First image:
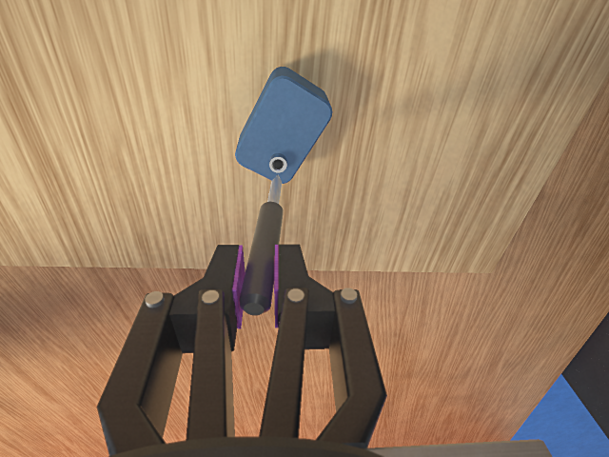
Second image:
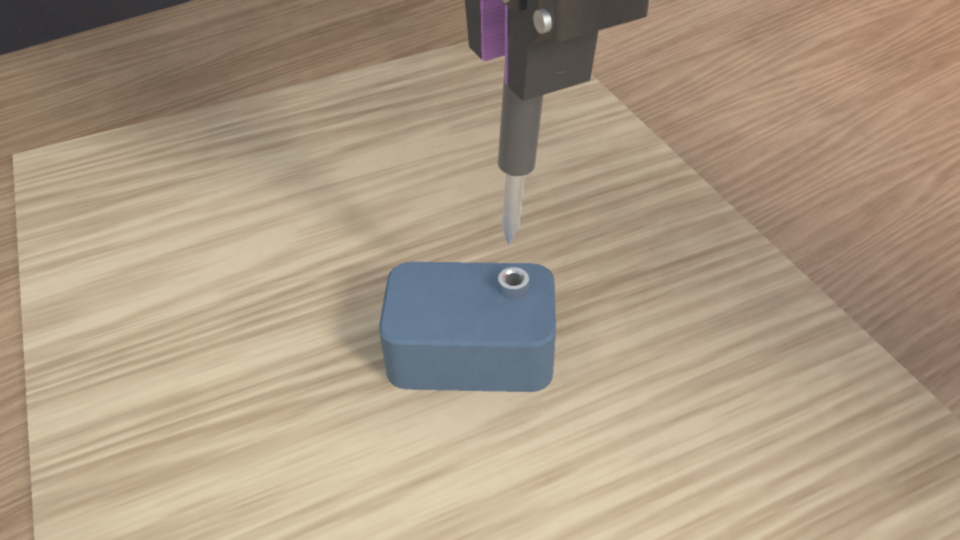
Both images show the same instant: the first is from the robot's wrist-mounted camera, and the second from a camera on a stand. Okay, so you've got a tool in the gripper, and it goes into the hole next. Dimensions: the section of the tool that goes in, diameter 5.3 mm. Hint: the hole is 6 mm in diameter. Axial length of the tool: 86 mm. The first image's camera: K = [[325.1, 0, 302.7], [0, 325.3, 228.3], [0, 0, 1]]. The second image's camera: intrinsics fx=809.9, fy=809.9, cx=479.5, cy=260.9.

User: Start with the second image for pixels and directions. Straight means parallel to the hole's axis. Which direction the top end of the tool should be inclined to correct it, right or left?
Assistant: It should be inclined to the left.
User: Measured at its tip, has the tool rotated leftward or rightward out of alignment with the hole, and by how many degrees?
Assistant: Leftward, 3.7°
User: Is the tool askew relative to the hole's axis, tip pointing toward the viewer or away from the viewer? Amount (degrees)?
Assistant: away, 3.6 degrees
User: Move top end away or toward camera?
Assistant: away
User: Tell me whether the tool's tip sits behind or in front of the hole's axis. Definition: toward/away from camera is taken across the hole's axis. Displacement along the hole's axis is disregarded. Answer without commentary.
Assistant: in front
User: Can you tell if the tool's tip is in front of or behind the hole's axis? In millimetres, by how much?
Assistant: in front, 0.8 mm
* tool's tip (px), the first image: (278, 175)
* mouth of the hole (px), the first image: (278, 165)
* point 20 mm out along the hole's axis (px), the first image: (278, 182)
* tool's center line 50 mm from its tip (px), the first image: (266, 236)
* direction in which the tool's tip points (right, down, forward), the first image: [0.03, -0.62, 0.78]
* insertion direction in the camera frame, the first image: [-0.06, -0.60, 0.80]
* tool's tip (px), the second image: (508, 243)
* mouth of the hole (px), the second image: (513, 278)
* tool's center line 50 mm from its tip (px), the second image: (521, 111)
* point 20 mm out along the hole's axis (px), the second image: (513, 231)
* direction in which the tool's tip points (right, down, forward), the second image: [-0.04, 0.67, 0.74]
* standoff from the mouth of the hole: 15.6 mm
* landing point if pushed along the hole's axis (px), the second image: (508, 279)
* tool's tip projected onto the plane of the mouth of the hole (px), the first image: (278, 162)
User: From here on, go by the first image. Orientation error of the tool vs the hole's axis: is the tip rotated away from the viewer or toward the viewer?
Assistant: toward
